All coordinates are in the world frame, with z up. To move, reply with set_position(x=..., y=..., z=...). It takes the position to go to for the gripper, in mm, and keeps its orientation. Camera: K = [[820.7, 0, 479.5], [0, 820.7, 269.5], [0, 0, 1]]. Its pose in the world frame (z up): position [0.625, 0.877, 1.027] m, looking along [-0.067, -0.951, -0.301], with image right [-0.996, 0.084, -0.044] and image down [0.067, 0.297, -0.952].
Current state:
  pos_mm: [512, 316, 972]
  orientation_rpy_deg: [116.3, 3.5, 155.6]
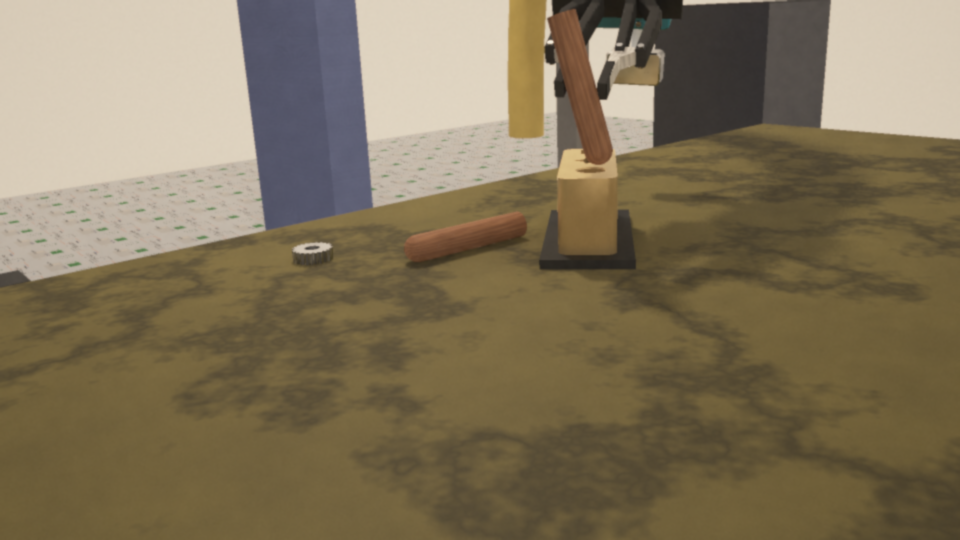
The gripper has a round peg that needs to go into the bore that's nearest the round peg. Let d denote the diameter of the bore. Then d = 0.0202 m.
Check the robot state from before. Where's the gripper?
[512, 316, 972]
